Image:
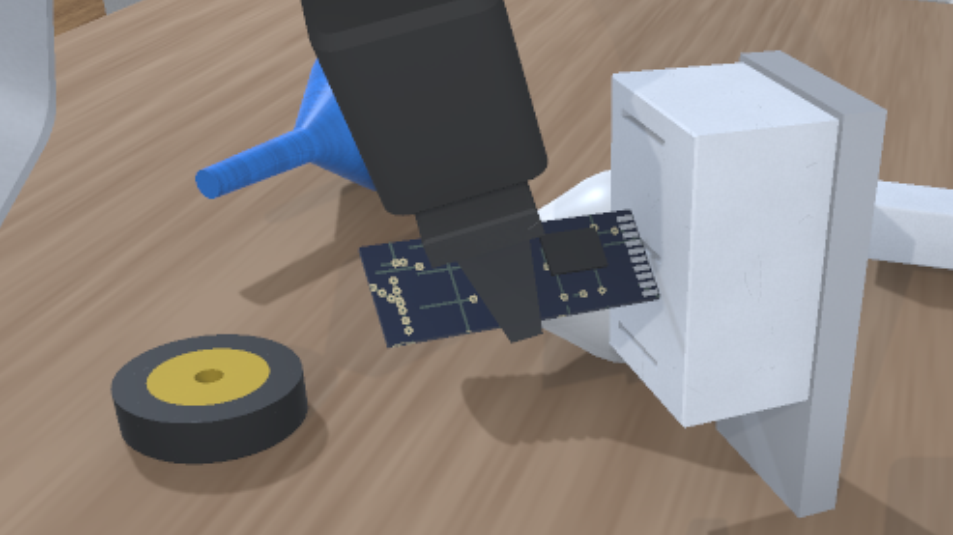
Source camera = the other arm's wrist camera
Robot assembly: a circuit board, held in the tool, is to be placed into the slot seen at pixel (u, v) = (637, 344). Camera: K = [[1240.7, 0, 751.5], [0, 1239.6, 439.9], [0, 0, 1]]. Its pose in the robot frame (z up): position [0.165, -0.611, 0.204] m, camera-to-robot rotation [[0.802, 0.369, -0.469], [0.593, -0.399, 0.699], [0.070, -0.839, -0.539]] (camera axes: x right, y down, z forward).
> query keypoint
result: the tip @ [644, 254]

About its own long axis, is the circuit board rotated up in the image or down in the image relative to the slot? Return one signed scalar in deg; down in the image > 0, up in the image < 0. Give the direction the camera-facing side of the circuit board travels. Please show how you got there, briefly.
Across its tip, its midline runs from [629, 210] to [660, 298]
Matched to the slot, that would run from [624, 235] to [666, 273]
So it's rolled about 41° down in the image
So: +41

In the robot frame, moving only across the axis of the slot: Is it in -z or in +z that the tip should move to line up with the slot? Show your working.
Move down in the image ≈ 19.7 mm, along [0.44, -0.20, -0.88]
Move away from the camera ≈ 16.7 mm, along [-0.79, 0.37, -0.48]
z: 19.7 × -0.88 + 16.7 × -0.48 = -25.4 mm
So: -z

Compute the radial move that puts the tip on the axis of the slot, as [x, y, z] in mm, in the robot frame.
[-4.6, 2.2, -25.3]

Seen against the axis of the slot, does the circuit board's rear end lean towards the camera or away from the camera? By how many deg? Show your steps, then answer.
If it were straight, the circuit board would be seen about 67° from end-on
It's seen about 66° from end-on
Its rear end leans 67 - 66 = 1° towards the camera, so its tip points away from the camera
So: 1 degree towards

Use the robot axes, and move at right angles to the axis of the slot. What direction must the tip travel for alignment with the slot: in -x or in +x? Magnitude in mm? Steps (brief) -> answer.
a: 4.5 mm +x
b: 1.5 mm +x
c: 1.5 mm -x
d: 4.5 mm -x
Move down in the image ≈ 19.7 mm, along [0.44, -0.20, -0.88]
Move away from the camera ≈ 16.7 mm, along [-0.79, 0.37, -0.48]
x: 19.7 × 0.44 + 16.7 × -0.79 = -4.5 mm
So: d

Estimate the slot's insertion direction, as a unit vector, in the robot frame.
[0.42, 0.91, 0.00]

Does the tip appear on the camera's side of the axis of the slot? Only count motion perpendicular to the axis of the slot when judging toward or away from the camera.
Yes

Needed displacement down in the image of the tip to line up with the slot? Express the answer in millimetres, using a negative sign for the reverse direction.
+19.7

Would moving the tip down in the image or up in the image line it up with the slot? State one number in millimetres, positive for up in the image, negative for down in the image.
-19.7

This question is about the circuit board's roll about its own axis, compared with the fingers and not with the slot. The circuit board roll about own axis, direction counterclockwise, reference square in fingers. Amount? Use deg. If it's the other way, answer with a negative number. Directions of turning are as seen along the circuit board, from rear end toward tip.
-21

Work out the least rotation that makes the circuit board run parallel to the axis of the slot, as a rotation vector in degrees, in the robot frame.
[0, 0, -2]
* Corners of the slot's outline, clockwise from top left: [618, 320], [657, 361], [656, 369], [618, 327]
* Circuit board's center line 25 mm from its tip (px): [537, 271]
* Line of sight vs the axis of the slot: 68 degrees
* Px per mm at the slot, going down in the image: 4.3
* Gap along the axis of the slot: 1.1 mm
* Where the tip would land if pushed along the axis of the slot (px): [649, 253]
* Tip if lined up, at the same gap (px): [633, 345]
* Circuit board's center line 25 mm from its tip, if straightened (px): [536, 270]
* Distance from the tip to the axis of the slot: 25.8 mm
